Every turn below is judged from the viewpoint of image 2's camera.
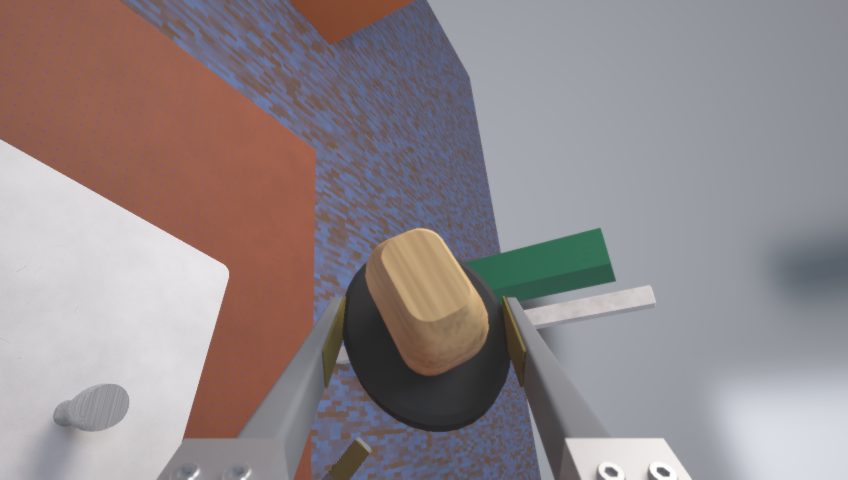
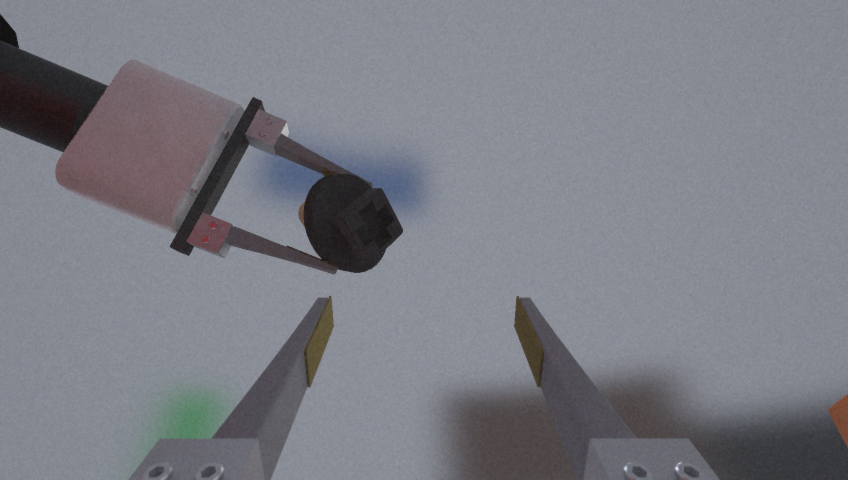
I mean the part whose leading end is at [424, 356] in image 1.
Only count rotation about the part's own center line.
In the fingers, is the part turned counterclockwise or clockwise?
clockwise
